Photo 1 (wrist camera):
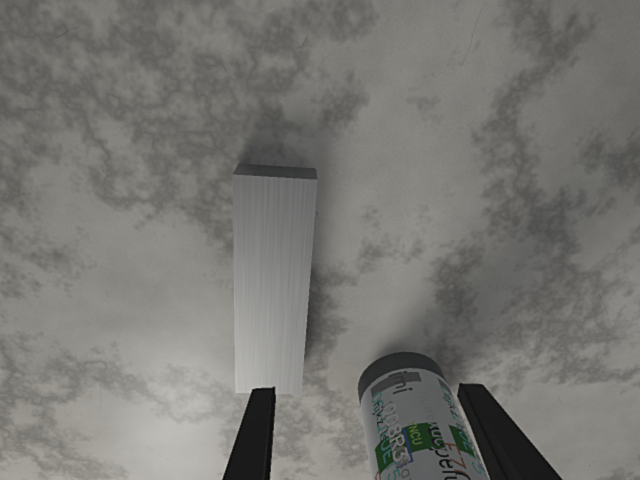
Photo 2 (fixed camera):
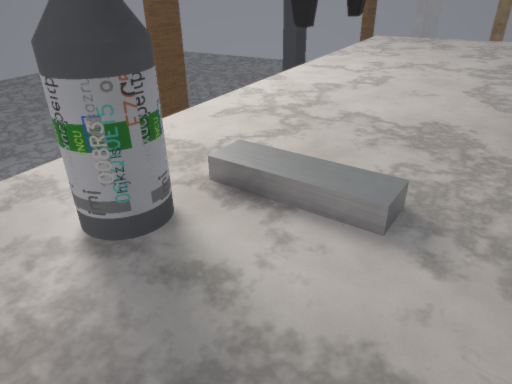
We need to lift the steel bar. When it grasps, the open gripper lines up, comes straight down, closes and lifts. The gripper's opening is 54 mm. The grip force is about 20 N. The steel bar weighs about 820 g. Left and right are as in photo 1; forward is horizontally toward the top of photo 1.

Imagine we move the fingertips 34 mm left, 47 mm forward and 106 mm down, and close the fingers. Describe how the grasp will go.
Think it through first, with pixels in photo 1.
Open fingertips: (212, 151) and (326, 152)
Their height above the table: 9 mm
Way in: clear.
Between the pads: nothing. They close 5 mm to the side of it.
Answer: The fingers miss it, and close on air.

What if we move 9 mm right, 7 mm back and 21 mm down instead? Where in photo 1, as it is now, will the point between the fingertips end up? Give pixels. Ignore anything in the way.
(384, 360)

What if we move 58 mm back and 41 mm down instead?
(347, 418)

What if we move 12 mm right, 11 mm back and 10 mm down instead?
(399, 392)

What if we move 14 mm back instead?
(365, 426)

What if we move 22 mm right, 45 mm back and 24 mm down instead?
(409, 428)

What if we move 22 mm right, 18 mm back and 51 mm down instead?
(398, 331)

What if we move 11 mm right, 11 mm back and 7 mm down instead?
(397, 399)
